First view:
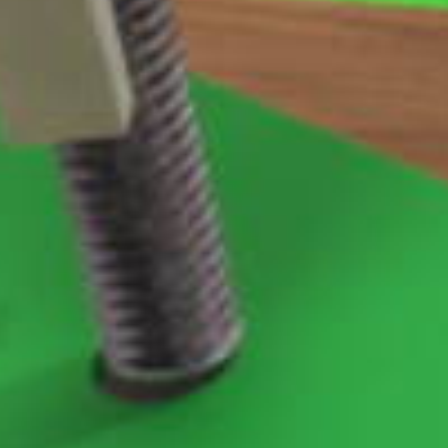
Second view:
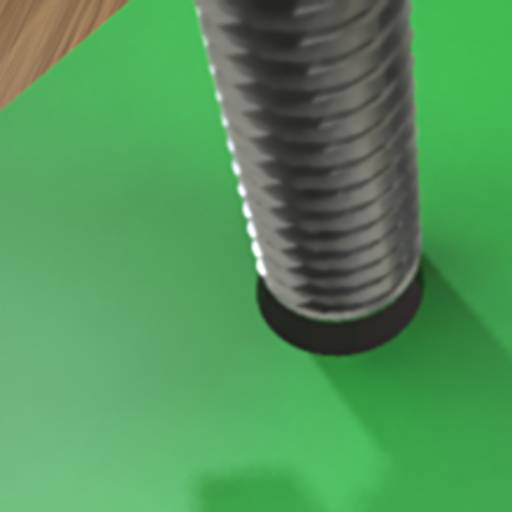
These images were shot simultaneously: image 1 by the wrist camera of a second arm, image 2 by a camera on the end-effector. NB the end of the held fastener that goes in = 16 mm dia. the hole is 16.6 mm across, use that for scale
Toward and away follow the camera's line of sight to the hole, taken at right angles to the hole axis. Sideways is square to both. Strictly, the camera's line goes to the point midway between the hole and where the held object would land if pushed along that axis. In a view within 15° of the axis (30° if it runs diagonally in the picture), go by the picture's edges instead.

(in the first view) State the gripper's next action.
Tilt the held fastener's rear end 2.3 degrees toward the viewer, pivoting on its lower end. Move the held fastener 1.5 mm to the left and 0.7 mm away from the viewer. Then guide it straight in.
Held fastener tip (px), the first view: [174, 344]
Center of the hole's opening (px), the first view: [164, 358]
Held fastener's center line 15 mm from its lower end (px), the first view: [148, 233]
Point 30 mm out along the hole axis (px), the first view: [109, 138]
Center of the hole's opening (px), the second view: [339, 285]
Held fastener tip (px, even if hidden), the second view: [340, 258]
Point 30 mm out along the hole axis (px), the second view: [317, 31]
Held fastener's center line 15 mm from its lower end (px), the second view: [324, 145]
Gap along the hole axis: 2.0 mm
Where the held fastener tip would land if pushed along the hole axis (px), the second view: [341, 272]
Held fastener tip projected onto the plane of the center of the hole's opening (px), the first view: [177, 358]
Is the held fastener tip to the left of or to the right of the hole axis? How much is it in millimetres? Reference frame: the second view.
Right, 0.3 mm
